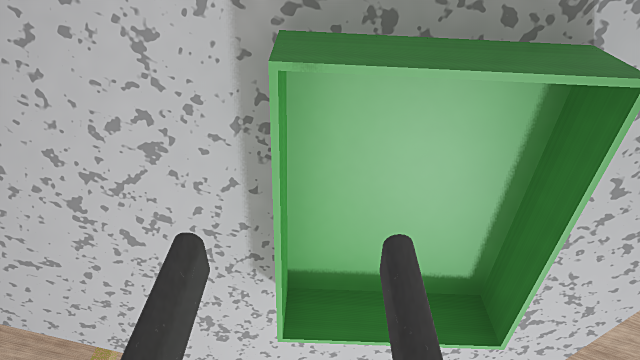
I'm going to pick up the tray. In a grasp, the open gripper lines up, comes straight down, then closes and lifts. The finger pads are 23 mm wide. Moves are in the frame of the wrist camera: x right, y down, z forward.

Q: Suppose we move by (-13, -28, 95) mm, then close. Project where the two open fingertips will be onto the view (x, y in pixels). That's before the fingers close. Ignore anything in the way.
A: (230, 176) and (333, 177)

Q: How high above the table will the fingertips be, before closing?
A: 26 mm

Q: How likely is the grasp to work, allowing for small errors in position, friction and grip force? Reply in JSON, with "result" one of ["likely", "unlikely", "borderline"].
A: {"result": "likely"}

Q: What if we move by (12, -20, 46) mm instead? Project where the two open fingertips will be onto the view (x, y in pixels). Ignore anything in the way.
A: (261, 191) and (390, 192)
